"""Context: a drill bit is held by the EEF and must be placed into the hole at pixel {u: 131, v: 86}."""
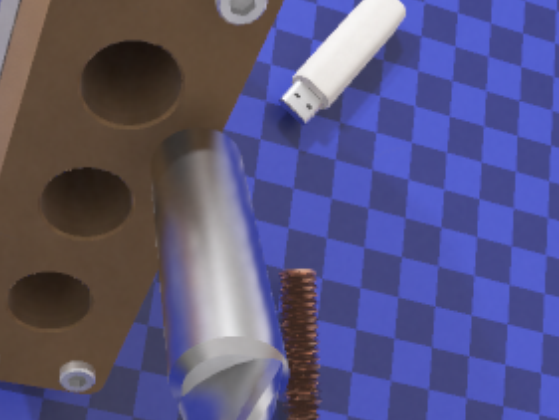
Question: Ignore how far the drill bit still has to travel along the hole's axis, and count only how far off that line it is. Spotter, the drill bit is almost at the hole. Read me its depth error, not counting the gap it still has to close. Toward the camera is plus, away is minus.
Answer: -11 mm
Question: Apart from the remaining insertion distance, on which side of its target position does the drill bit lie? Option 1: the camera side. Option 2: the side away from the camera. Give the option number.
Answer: 2
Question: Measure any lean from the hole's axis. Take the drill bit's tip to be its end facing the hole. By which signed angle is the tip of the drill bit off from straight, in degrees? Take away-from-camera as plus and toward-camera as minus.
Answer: +4°
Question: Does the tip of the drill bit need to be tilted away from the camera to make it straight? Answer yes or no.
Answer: no
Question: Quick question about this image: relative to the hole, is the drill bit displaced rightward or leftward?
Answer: It's displaced rightward.
